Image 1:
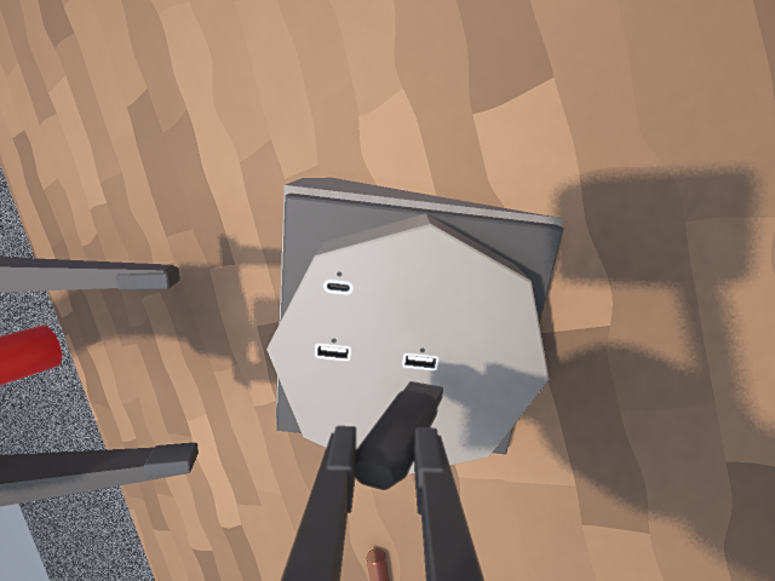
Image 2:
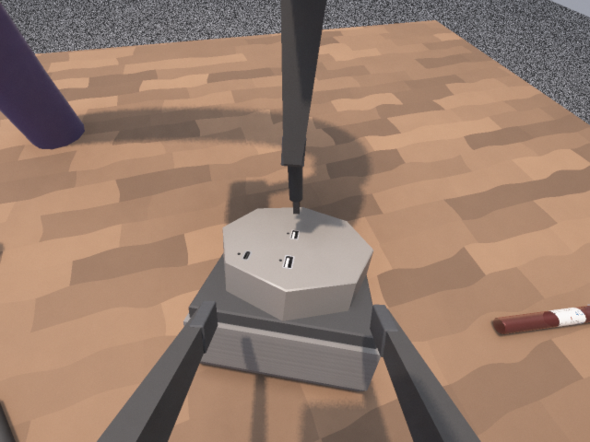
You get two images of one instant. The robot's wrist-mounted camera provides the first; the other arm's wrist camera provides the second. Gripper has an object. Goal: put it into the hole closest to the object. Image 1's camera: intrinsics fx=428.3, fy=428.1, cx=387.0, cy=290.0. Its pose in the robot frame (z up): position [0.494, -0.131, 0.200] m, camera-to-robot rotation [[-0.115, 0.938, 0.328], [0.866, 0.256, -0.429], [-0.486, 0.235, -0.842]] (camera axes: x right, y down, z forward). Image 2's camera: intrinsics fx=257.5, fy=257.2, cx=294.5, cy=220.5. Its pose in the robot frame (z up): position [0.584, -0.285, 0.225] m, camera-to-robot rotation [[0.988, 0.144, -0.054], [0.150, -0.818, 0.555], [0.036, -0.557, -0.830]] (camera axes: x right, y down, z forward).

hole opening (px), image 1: (420, 361)
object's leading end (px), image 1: (426, 389)
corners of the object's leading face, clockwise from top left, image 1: (409, 380), (443, 386), (442, 398), (409, 392)
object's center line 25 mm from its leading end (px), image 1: (405, 423)
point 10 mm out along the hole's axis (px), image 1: (422, 374)
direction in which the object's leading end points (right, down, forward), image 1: [0.33, -0.19, 0.93]
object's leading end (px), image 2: (296, 208)
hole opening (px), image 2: (294, 234)
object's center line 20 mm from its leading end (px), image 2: (295, 186)
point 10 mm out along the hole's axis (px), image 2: (296, 223)
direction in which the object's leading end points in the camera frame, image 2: [0.03, 0.69, 0.72]
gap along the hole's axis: 21.5 mm
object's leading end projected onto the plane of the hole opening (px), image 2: (293, 234)
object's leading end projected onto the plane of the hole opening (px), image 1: (422, 359)
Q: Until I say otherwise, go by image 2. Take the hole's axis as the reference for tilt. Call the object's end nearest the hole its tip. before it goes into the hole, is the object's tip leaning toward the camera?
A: no
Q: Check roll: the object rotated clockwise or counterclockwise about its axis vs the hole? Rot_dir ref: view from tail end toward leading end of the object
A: counterclockwise
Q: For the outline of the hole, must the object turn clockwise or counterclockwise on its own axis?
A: clockwise
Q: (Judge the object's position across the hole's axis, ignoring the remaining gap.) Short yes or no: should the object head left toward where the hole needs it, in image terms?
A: No
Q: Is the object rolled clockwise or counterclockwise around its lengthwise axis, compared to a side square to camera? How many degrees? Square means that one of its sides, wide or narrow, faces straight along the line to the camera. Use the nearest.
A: Unclear from this view: somewhere between 16 degrees clockwise and 12 degrees counterclockwise. A closer look or another angle would help.
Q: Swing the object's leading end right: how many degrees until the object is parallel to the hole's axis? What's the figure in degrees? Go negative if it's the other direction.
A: -6
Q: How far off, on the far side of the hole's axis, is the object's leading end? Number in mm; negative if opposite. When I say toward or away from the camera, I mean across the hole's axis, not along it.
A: +0.6
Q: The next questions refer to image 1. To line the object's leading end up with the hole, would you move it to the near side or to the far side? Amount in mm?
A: 0.8 mm to the far side
